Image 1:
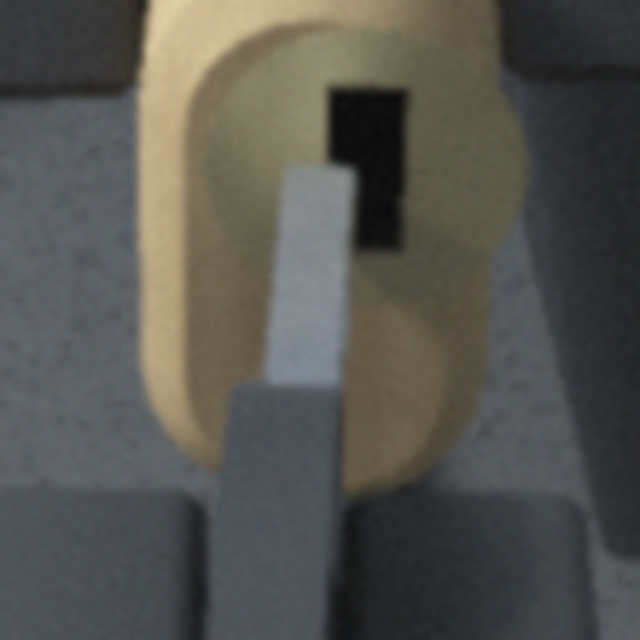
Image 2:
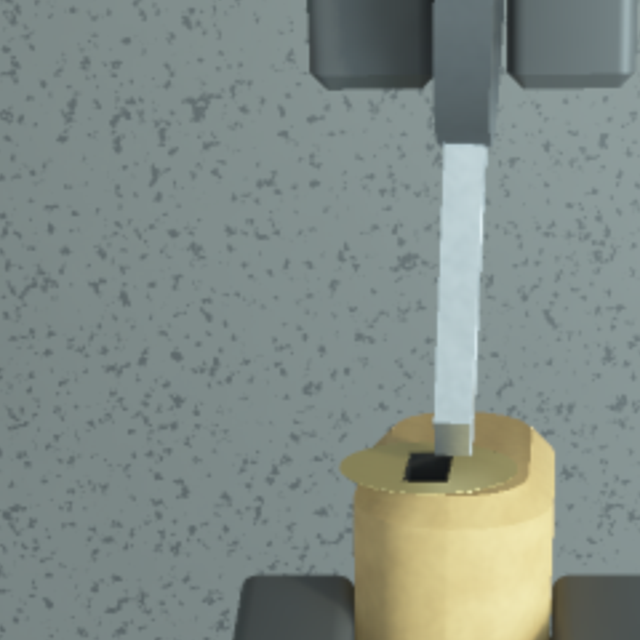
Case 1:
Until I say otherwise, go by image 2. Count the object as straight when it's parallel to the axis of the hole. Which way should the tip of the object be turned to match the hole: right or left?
Right

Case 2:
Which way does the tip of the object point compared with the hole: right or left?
Left

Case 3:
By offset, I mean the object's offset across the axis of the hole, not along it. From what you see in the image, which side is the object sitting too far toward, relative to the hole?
The right

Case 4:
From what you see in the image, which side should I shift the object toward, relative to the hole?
The left

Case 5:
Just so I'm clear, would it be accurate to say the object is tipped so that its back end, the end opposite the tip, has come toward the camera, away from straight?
No

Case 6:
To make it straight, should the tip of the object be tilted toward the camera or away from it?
The tip should be tilted 2° away from the camera.

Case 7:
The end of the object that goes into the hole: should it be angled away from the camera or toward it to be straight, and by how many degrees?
Away from the camera, 2°

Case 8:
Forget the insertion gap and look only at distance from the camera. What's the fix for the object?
Move it toward the camera.

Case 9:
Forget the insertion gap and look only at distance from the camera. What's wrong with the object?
Too far from the camera.

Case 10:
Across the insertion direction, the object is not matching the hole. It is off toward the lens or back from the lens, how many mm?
Back from the lens, 1 mm.
